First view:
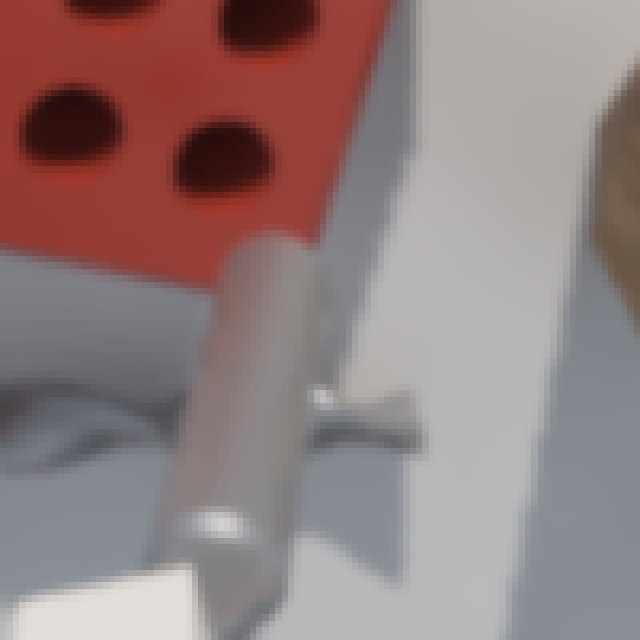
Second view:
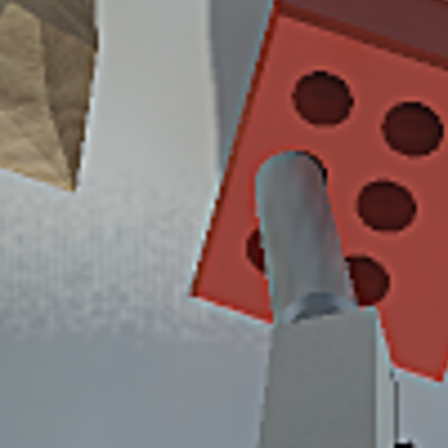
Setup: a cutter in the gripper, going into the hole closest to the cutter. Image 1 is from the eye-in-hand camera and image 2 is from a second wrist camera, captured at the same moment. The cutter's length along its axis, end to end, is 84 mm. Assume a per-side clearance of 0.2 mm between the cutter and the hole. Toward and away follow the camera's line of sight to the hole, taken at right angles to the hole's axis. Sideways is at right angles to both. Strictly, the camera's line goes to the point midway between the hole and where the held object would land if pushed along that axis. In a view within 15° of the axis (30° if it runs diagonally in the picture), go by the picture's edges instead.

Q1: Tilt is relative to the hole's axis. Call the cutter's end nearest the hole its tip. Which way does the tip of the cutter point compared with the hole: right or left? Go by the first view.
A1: Right
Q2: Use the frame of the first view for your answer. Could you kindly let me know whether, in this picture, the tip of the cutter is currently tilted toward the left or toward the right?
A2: The tip is tilted toward the right.
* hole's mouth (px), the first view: (223, 167)
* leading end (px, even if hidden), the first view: (277, 280)
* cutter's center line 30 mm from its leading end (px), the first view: (229, 508)
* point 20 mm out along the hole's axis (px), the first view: (266, 258)
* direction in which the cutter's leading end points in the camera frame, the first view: [0.15, -0.30, 0.94]
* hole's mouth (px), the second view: (322, 99)
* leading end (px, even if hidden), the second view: (288, 180)
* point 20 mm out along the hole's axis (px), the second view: (294, 166)
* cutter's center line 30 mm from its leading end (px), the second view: (312, 297)
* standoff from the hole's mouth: 24.1 mm
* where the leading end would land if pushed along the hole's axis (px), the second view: (322, 98)
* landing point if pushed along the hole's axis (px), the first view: (223, 168)
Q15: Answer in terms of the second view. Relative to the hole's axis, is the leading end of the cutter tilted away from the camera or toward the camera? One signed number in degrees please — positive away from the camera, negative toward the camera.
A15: 11.7
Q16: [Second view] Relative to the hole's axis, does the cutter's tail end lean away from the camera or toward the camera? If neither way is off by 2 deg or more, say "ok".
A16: toward
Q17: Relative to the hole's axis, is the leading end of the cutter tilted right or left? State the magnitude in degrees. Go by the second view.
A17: left, 14.6 deg
